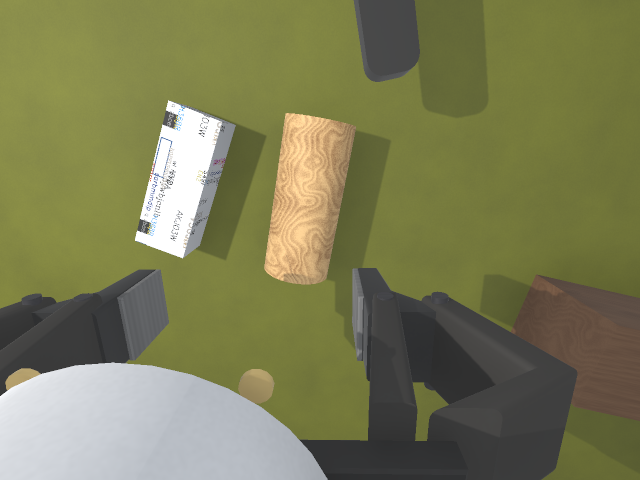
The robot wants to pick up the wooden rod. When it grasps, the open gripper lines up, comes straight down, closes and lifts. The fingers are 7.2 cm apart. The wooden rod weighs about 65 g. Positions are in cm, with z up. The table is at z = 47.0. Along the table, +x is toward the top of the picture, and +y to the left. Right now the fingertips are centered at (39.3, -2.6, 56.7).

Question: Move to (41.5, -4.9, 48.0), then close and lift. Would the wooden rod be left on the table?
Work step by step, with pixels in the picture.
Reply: Open fingertips: (264, 202) and (381, 200)
Their height above the table: 1.0 cm
Way in: clear.
The fingers overlap it by 2.9 cm from their tips.
Width at the pads: 4.1 cm
Once gripped, the pads press on it head-on.
Weight: about 65 g
Center of mass: (307, 200), 0.2 cm horizontally from the middle of where it's gripped
The pads can hold that.
Answer: No.
